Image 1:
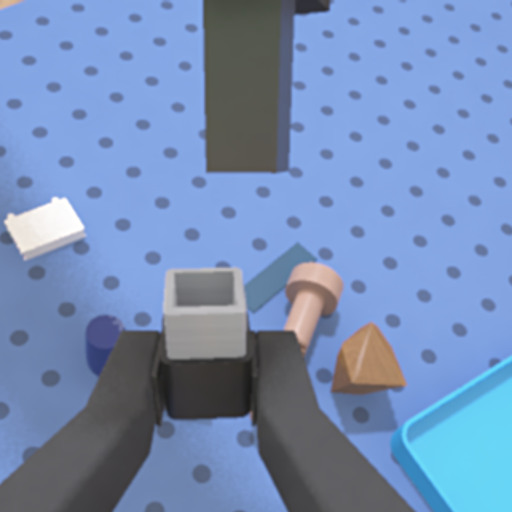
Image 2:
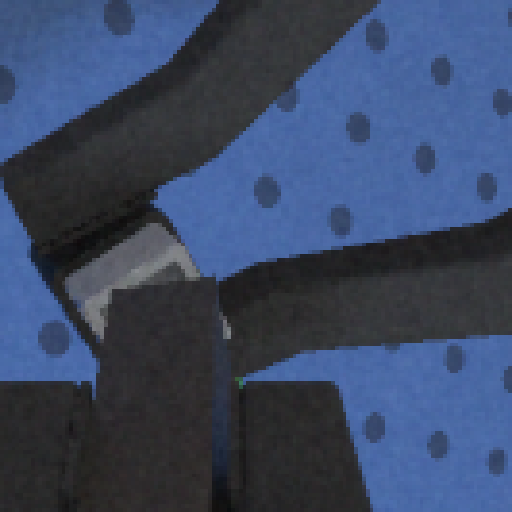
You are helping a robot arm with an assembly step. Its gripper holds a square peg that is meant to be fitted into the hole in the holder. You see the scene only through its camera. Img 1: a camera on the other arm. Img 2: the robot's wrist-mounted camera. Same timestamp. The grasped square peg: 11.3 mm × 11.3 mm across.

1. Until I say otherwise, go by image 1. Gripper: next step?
Swing the square peg's rear end 20.7° closer to the camera, pivoting on its tip. Turn it 18.3° counterclockwise, as seen from its rear end. Move the square peg 0.0079 m left and 0.0013 m closer to the camera. Then push it straight in.

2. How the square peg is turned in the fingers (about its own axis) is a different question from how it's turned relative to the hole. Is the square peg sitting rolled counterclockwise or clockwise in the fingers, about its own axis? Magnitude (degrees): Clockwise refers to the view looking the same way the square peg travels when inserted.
Counterclockwise, 8.6°

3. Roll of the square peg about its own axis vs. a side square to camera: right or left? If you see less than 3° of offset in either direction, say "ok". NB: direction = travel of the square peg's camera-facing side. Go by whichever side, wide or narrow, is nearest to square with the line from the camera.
Left
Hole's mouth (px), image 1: [204, 288]
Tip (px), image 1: [249, 172]
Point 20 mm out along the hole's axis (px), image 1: [200, 184]
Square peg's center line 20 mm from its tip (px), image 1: [250, 29]
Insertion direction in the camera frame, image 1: [-0.01, 0.73, 0.68]
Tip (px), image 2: [172, 329]
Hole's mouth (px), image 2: [159, 321]
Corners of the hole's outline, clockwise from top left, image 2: [98, 309], [176, 259], [218, 332], [143, 382]
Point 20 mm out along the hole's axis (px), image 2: [208, 375]
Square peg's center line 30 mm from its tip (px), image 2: [160, 485]
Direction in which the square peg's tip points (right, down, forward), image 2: [-0.02, -0.57, 0.82]
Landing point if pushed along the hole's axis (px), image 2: [121, 274]
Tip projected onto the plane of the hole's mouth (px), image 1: [246, 284]

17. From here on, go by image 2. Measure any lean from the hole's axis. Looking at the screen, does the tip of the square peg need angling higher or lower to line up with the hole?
Lower
